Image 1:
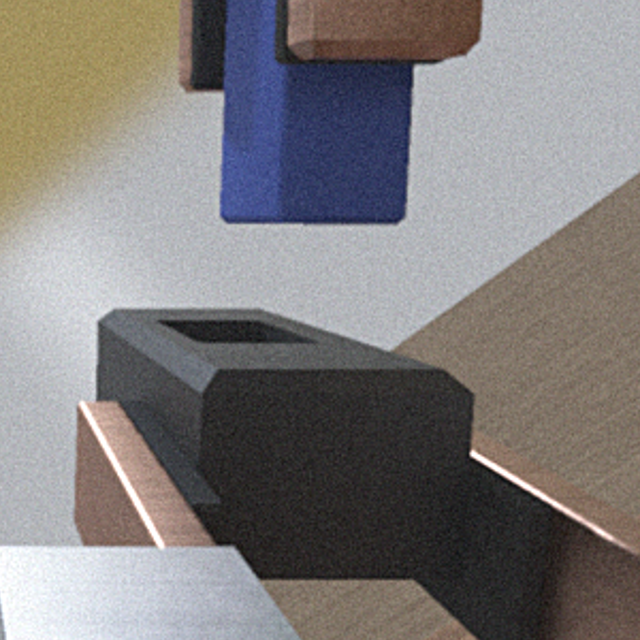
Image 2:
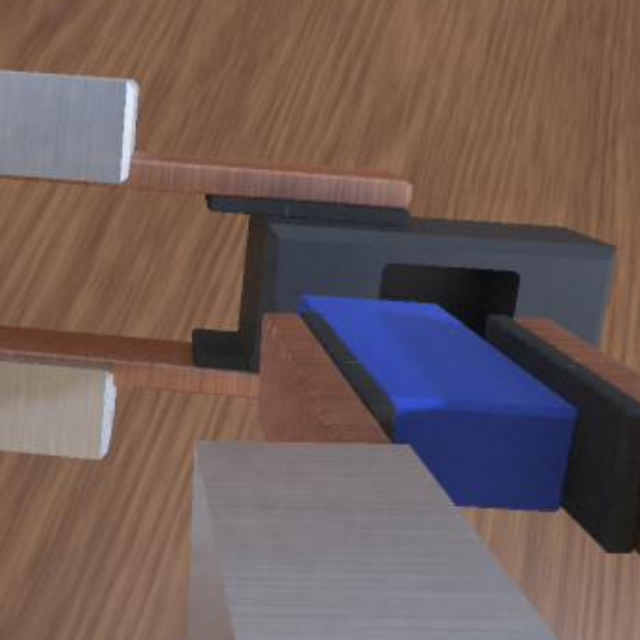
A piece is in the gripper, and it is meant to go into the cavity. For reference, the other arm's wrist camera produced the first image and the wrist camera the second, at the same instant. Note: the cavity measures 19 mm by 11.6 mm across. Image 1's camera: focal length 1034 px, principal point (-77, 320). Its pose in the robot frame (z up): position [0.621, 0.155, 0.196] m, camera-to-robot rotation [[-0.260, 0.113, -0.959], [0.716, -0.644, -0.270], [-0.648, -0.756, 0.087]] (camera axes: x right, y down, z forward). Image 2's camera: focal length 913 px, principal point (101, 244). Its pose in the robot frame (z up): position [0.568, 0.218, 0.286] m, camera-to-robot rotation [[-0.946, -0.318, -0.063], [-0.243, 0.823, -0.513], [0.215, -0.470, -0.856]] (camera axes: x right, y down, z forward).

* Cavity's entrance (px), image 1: (231, 330)
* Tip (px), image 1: (303, 224)
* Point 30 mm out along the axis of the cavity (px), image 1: (241, 30)
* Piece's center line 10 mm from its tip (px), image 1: (309, 108)
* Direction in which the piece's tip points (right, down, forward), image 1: [-0.01, 1.00, 0.10]
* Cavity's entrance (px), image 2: (446, 307)
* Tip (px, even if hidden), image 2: (362, 336)
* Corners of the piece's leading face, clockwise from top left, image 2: (302, 297), (431, 306), (420, 374), (294, 365)
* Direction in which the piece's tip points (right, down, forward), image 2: [-0.02, -0.22, 0.98]
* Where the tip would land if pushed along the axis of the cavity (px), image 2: (340, 312)
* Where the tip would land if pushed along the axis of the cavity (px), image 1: (298, 351)
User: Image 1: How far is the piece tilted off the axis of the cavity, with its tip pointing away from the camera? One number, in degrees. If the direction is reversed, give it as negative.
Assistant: -1.3
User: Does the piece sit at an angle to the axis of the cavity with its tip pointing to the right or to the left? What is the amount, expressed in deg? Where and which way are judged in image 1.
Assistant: 0.2° left
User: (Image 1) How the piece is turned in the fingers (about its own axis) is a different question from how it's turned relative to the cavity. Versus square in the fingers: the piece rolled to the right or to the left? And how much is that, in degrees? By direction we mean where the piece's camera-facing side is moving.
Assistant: 3.8° left
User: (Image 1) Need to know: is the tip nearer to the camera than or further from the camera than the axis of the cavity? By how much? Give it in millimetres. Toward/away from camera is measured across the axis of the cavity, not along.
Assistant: 13.3 mm nearer
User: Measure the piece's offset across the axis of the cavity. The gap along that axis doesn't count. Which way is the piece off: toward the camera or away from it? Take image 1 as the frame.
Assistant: Toward the camera, 13.3 mm.
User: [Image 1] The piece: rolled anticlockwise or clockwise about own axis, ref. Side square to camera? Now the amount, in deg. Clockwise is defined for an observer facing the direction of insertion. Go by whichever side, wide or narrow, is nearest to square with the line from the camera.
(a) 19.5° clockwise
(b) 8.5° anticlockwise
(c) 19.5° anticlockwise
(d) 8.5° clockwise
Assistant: c
